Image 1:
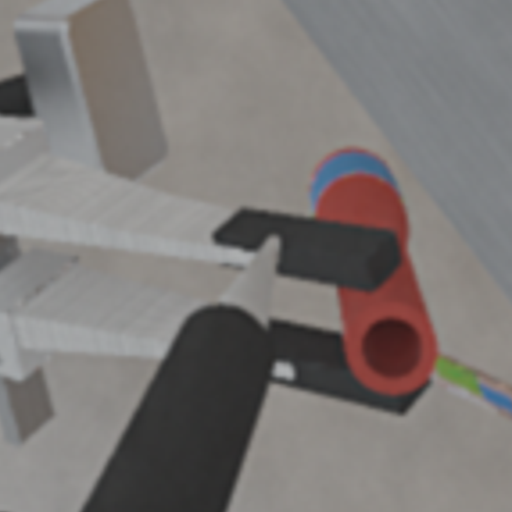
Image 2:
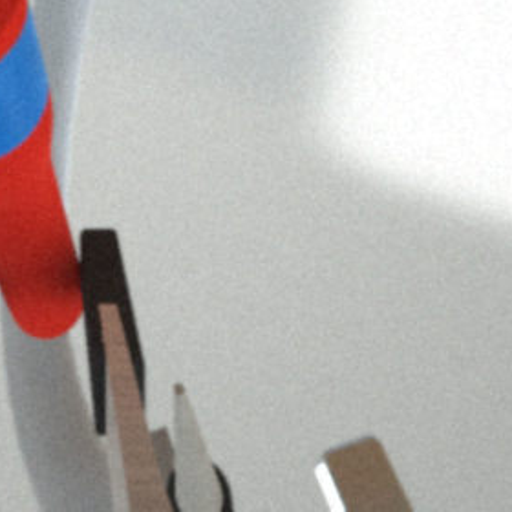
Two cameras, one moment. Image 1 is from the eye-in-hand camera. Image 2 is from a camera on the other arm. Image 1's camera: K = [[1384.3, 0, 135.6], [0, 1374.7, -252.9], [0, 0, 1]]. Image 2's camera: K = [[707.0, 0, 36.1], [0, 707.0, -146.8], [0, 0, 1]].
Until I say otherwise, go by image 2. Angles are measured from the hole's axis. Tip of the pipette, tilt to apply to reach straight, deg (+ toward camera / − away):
9°
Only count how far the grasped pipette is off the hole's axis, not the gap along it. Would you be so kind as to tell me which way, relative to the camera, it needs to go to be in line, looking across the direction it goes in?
Away from the camera
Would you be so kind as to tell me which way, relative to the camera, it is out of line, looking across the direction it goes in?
Toward the camera
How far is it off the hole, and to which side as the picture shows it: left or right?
21 mm to the right
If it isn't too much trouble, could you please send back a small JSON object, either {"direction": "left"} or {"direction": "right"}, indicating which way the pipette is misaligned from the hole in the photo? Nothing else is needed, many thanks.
{"direction": "right"}
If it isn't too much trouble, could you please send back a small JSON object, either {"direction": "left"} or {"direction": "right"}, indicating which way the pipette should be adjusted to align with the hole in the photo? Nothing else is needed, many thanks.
{"direction": "left"}
